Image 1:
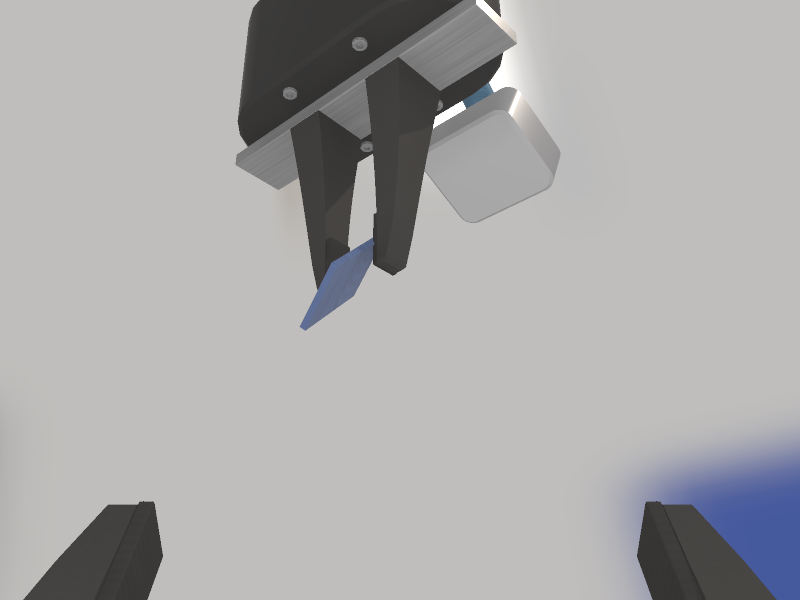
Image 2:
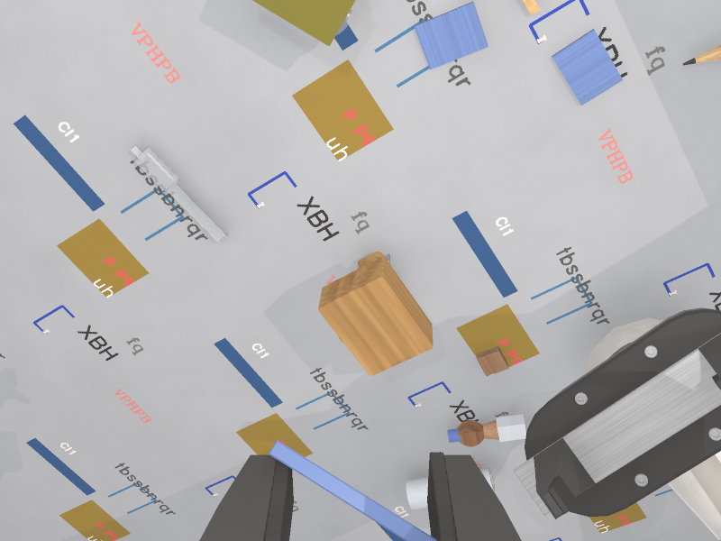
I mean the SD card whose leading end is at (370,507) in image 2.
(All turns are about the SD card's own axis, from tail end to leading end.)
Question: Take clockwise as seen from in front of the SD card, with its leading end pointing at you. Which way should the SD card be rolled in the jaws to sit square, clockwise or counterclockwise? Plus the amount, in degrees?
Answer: clockwise, 31.1°
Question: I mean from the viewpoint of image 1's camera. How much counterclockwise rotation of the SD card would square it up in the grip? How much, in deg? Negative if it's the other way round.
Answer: -31.1
